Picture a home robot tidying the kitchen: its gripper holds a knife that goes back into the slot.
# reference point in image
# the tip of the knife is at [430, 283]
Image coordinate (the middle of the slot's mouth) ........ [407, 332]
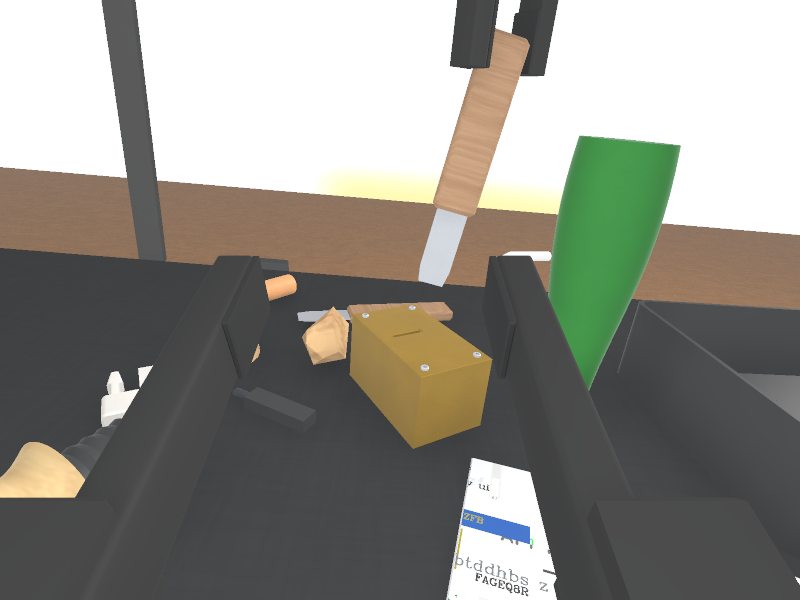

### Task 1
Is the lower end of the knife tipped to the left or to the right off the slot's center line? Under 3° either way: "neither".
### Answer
Left

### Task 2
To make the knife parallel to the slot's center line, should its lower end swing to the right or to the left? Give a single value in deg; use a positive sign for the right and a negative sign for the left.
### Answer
11

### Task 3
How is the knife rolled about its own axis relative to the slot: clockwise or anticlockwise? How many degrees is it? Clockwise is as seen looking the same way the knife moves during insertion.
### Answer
Clockwise, 30°

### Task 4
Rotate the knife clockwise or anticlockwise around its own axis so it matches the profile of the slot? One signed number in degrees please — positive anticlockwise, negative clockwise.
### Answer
30

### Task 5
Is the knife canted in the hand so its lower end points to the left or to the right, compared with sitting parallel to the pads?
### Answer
Left
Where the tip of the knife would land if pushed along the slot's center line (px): [424, 334]
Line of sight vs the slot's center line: 63°

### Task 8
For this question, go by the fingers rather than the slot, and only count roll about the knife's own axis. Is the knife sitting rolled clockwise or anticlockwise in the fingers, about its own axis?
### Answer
Clockwise
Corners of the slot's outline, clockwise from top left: [392, 334], [418, 329], [421, 331], [394, 336]
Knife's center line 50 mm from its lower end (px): [460, 187]

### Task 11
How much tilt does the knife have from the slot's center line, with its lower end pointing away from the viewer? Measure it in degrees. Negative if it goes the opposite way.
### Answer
-8

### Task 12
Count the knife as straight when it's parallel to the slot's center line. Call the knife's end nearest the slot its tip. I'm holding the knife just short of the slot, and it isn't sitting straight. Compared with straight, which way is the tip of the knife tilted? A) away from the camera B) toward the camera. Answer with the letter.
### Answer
B

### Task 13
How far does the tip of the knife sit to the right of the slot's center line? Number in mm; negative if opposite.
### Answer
9

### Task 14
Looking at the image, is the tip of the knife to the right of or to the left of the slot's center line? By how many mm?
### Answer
Right, 9 mm
